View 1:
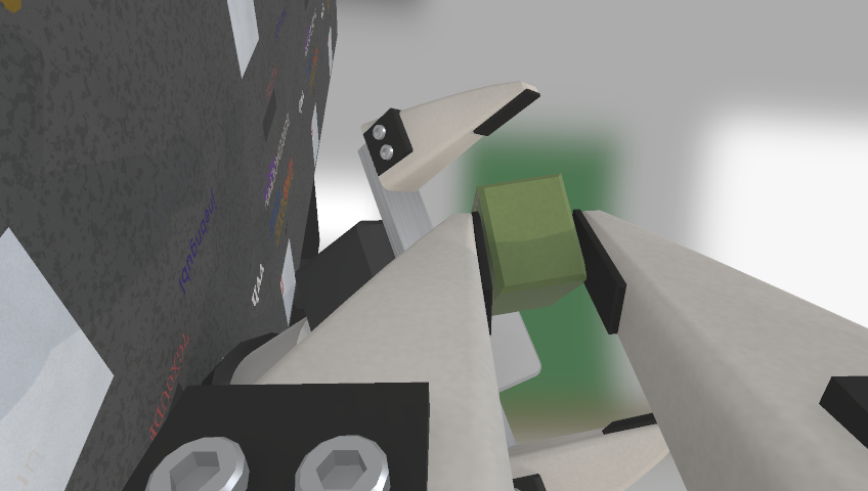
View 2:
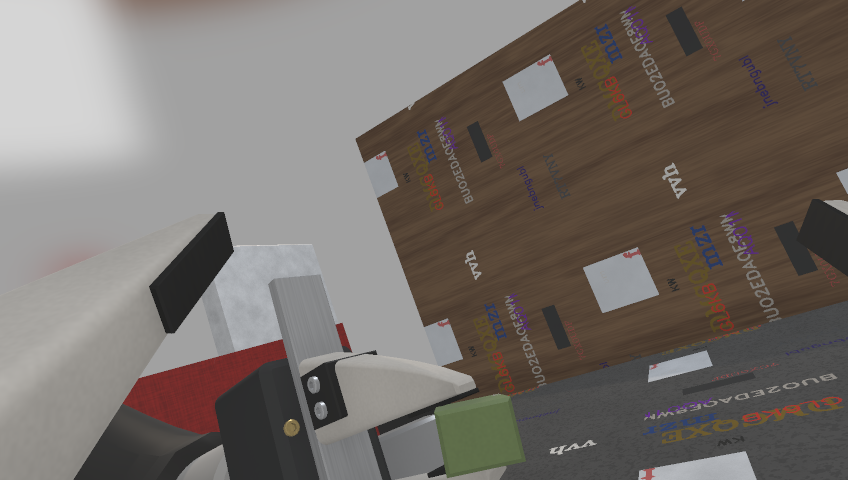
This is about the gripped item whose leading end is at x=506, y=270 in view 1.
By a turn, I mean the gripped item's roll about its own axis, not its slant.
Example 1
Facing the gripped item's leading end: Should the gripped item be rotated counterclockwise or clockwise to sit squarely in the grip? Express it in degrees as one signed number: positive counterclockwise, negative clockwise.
9
